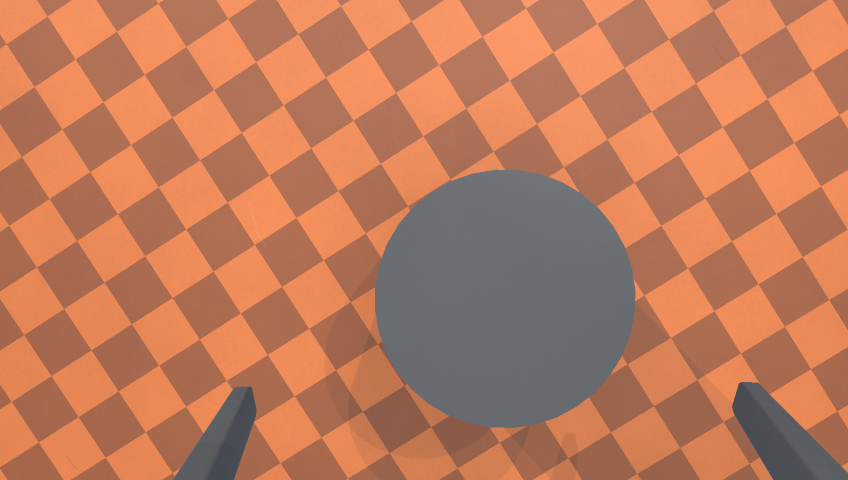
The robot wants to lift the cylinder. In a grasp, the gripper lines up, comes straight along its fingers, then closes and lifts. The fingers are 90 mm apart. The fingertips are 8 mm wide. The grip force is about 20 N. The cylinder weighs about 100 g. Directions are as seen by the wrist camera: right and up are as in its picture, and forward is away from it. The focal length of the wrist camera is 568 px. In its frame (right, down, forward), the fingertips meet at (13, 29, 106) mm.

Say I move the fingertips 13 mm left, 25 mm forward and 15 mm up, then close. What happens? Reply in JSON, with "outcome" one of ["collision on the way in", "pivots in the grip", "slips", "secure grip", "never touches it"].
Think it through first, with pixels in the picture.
Open fingertips: (230, 303) and (618, 299)
Their height above the table: 35 mm
Way in: clear.
The fingers overlap it by 21 mm from their tips.
Width at the pads: 51 mm
Once gripped, the pads press on it head-on.
Weight: about 100 g
Center of mass: (491, 283)
The pads can hold that.
Answer: {"outcome": "secure grip"}
